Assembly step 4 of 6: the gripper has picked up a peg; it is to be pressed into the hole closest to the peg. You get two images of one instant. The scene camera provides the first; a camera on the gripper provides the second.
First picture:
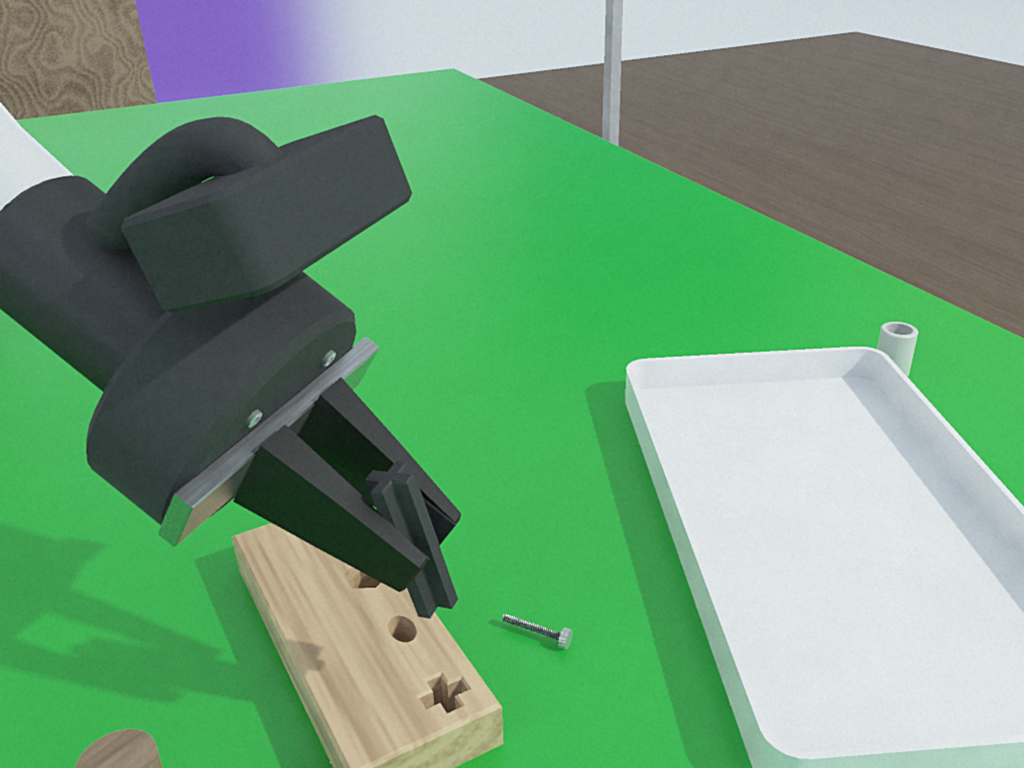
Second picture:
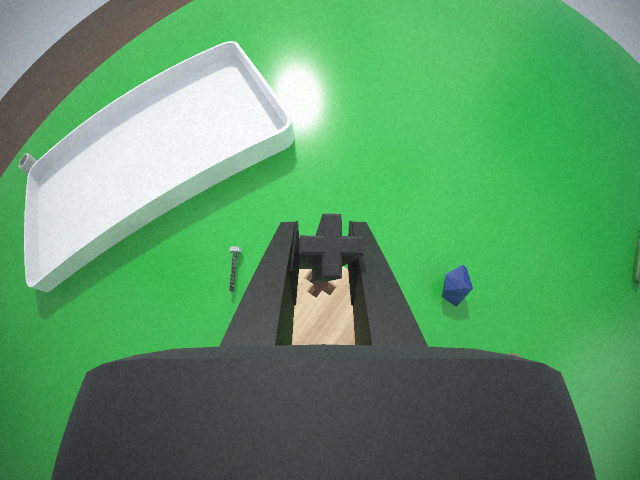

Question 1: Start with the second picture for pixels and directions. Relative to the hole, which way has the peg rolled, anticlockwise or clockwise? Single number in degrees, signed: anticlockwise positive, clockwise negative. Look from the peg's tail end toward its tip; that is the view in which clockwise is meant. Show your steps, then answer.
Across its tip, its midline runs from [300, 263] to [334, 263]
Matched to the hole, that would run from [303, 253] to [331, 273]
So it's rolled about 35° anticlockwise
Answer: 35

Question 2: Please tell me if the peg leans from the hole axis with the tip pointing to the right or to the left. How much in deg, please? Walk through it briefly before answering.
Tip at [317, 263]
30 mm back along its center line: [324, 254]
If it were straight, that would be at [313, 236]
The difference has a component of 11.4 px to the right
At about 3.67 px/mm, that's 11.4 / 3.67 = 3.1 mm
Its tail end leans asin(3.1 / 30) = 6° that way, so its tip points to the left
Answer: 6 degrees left

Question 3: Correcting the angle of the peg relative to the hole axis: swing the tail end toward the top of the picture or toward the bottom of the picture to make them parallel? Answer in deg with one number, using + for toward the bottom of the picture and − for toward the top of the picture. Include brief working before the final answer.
Tip at [317, 263]
30 mm back along its center line: [324, 254]
If it were straight, that would be at [313, 236]
The difference has a component of 17.8 px toward the bottom of the picture
At about 3.49 px/mm, that's 17.8 / 3.49 = 5.1 mm
Its tail end leans asin(5.1 / 30) = 10° that way, so its tip points toward the top of the picture
Answer: -10
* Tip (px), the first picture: [435, 602]
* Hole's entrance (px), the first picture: [443, 692]
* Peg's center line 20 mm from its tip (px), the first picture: [417, 552]
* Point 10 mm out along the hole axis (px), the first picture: [441, 669]
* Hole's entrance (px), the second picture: [320, 282]
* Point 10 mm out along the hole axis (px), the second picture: [320, 278]
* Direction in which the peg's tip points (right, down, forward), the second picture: [-0.08, 0.16, 0.98]
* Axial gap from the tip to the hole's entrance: 38.3 mm
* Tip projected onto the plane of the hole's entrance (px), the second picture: [320, 282]
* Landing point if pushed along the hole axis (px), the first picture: [443, 692]
